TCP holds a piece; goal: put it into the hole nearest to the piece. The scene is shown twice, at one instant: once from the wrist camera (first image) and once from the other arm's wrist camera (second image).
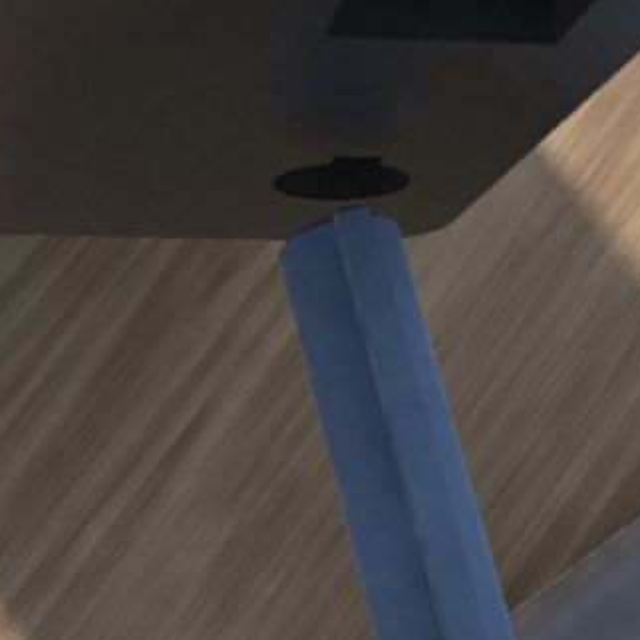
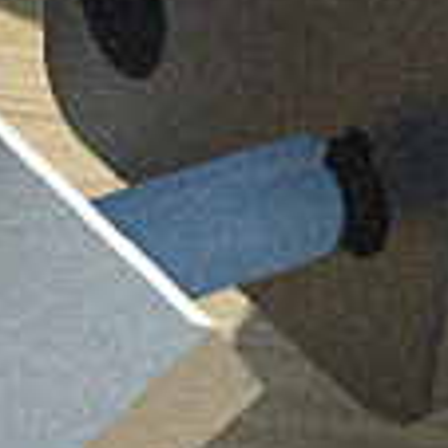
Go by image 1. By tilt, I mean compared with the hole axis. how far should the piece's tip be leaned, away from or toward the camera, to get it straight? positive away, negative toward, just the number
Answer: -7°
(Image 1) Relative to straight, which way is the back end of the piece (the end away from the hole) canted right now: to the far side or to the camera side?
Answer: Camera side
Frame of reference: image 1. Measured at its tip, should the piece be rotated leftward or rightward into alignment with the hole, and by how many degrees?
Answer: Rightward, 13°
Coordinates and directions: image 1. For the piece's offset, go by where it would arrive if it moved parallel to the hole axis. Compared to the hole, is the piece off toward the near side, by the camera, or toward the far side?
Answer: Toward the near side, 1 mm.
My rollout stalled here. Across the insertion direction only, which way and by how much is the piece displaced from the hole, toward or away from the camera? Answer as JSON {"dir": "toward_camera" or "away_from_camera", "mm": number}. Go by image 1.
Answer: {"dir": "toward_camera", "mm": 1}
